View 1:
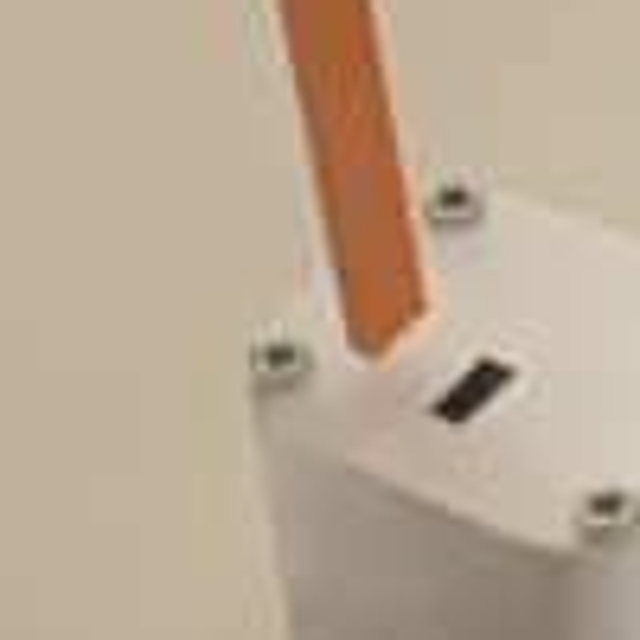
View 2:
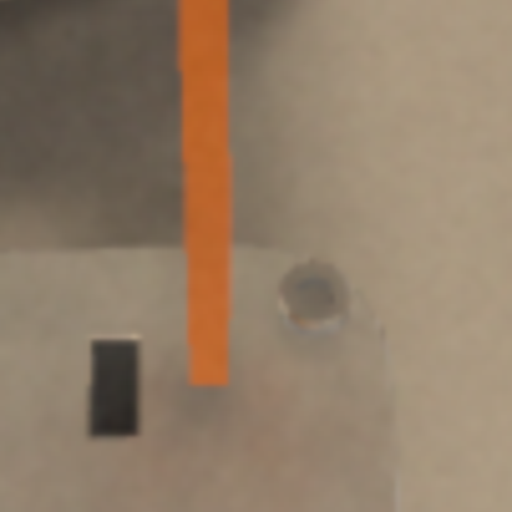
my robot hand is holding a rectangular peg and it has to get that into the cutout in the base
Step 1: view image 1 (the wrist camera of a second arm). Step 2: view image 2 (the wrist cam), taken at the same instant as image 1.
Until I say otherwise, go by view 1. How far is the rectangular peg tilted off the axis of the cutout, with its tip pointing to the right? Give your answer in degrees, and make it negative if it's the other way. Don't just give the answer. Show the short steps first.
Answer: Tip at (389, 333)
30 mm back along its center line: (332, 43)
If it were straight, that would be at (346, 39)
The difference has a component of 13.8 px to the left
At about 13.01 px/mm, that's 13.8 / 13.01 = 1.1 mm
Its top leans asin(1.1 / 30) = 2° that way, so its tip points to the right
Answer: 2
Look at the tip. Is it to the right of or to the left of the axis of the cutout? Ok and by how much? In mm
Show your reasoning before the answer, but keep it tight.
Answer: Tip at (389, 333), cutout at (472, 390)
Gap along the axis ≈ 3.8 mm
Pushed straight in, it lands at (394, 368)
Its miss has a component of 73.9 px to the left
Scale that way ≈ 12.33 px/mm
Offset = 73.9 / 12.33 = 6.0 mm
Answer: 6.0 mm left
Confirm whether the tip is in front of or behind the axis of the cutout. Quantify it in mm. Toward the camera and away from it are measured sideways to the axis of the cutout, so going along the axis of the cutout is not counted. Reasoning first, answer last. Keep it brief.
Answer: View 1: tip at (389, 333), cutout at (472, 390)
View 2: tip at (210, 343), cutout at (114, 386)
Let g be the gap along the axis, d the offset away from view 1's camera, and s the offset to the right in view 1
s ≈ -6.0 mm
In view 1 it looks 5.4 mm out along the axis: 0.75 g + 0.67 d + 0.01 s = 5.4
In view 2 it looks 2.0 mm out along the axis: 0.45 g - 0.72 d - 0.52 s = 2.0
Solving: g = 3.8 mm, d = 3.9 mm
Answer: 3.9 mm behind
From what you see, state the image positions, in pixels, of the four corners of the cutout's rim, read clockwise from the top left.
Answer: (425, 411), (483, 355), (518, 370), (460, 426)
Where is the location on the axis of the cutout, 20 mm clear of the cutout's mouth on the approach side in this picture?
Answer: (446, 199)
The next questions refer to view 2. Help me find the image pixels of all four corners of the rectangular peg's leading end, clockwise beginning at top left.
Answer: (191, 300), (229, 300), (228, 387), (190, 387)
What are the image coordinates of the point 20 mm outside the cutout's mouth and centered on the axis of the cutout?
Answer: (96, 250)
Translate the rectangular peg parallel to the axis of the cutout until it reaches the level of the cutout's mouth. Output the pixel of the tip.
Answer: (211, 368)
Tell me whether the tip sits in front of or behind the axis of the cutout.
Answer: Behind
